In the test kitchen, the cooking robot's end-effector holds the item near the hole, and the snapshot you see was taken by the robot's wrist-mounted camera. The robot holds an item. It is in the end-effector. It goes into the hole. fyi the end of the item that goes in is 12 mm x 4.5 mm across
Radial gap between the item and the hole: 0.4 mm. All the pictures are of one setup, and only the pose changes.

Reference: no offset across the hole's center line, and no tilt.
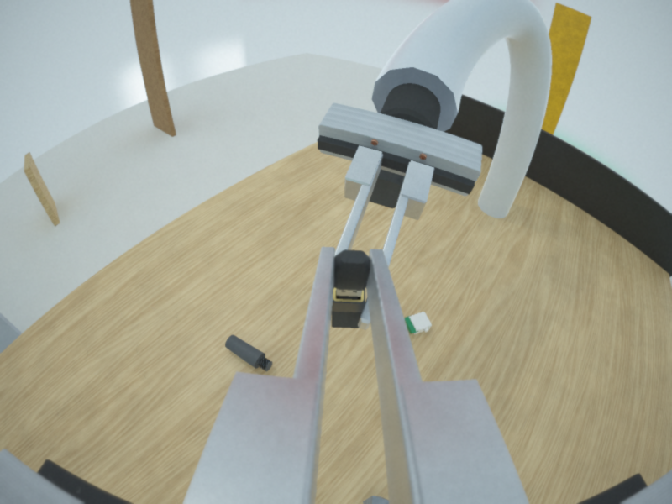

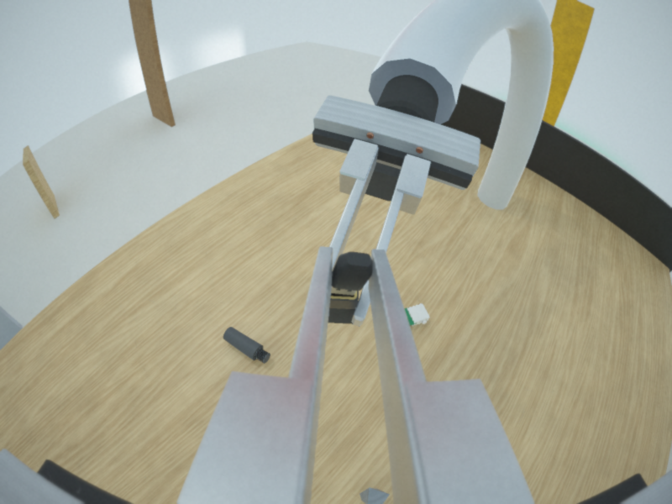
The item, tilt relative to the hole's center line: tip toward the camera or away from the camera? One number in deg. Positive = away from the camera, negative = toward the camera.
0
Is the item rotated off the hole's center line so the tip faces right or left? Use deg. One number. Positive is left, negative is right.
10
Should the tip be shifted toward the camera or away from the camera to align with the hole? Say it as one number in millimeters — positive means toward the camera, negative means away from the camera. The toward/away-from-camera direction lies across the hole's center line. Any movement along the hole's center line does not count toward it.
0.1
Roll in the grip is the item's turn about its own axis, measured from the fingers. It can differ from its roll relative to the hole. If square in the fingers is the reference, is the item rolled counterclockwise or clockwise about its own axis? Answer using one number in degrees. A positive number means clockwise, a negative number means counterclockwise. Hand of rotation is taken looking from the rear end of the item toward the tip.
0
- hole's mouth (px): (341, 291)
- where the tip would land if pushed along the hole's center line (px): (341, 291)
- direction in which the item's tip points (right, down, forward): [-0.17, 0.45, 0.88]
